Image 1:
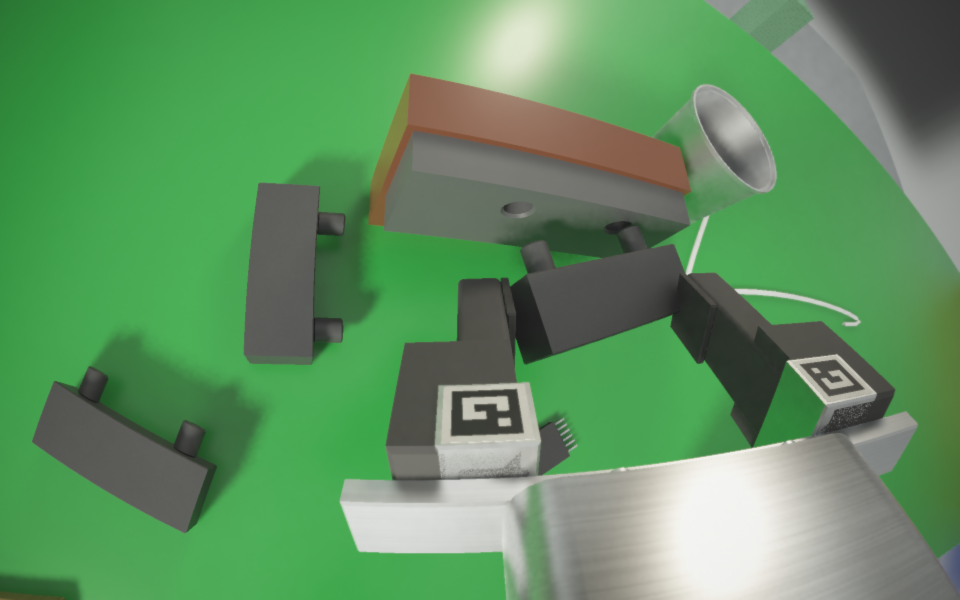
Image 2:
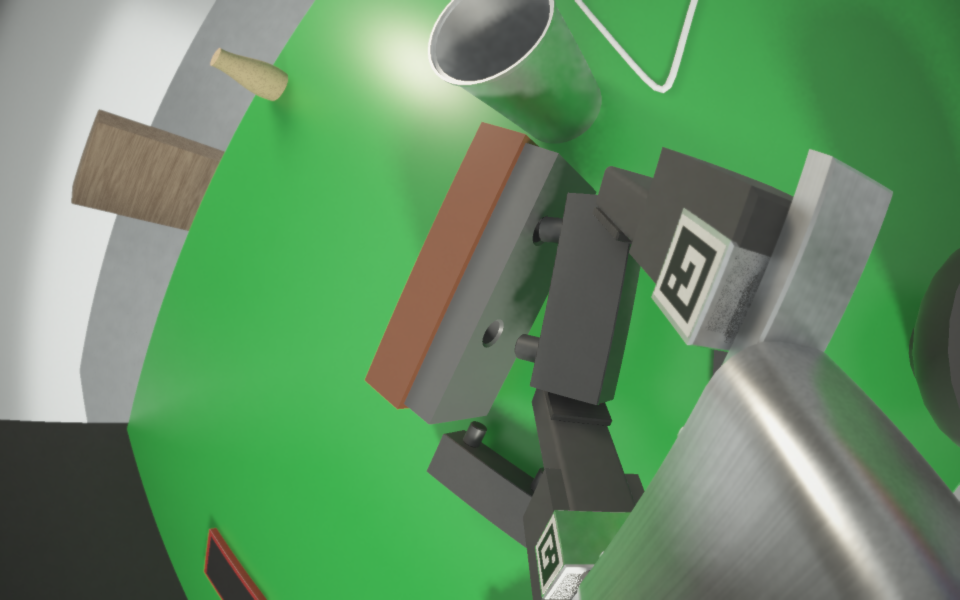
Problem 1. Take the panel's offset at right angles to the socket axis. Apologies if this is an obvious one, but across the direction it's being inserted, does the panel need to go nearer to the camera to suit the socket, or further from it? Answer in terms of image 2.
further
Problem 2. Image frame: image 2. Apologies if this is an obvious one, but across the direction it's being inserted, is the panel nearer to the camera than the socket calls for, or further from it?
nearer
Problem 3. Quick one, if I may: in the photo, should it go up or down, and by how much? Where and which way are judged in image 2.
Down, 1.0 mm
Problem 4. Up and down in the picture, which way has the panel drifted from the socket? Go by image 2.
Up
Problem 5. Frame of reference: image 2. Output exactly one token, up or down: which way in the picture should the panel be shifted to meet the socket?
down
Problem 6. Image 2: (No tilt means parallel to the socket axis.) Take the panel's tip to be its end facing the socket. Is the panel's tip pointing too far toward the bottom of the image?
Yes
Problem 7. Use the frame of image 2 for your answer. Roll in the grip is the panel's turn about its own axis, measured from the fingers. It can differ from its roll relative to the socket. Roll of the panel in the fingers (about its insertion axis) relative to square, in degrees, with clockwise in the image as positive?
21°
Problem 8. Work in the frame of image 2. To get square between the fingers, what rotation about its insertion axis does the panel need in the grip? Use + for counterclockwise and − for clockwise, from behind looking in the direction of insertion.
21°
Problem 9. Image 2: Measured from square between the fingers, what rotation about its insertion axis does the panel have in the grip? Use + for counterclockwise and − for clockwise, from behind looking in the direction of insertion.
-21°
